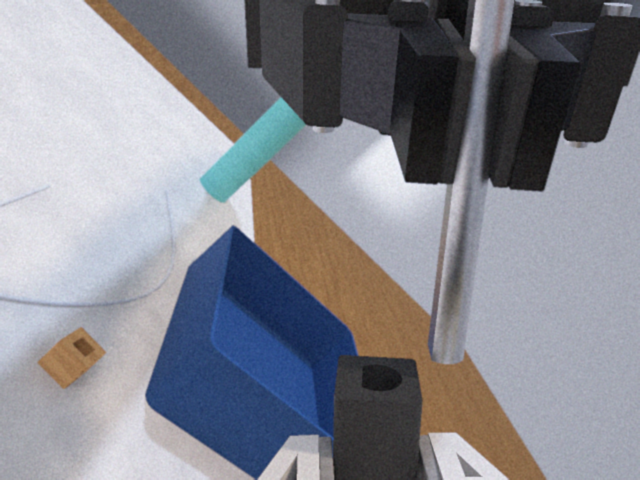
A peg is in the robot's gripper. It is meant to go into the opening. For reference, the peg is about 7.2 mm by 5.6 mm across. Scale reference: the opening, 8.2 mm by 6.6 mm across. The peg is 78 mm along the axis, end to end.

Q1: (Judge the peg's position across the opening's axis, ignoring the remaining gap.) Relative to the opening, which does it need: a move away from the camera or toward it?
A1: toward
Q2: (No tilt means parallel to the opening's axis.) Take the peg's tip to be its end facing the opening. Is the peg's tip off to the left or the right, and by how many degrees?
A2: The left, 2.2°
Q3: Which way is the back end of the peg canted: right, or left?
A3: It's canted right.
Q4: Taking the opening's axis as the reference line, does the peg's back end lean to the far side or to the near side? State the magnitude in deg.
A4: Far side, 1.3 degrees
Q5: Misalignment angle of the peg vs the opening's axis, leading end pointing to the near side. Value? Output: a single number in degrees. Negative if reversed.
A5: 1.3
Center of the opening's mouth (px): (377, 377)
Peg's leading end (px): (441, 353)
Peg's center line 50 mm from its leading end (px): (482, 37)
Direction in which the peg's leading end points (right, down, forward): [-0.05, 0.96, 0.27]
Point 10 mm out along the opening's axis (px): (380, 322)
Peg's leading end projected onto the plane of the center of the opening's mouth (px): (440, 369)
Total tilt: 2.5 degrees
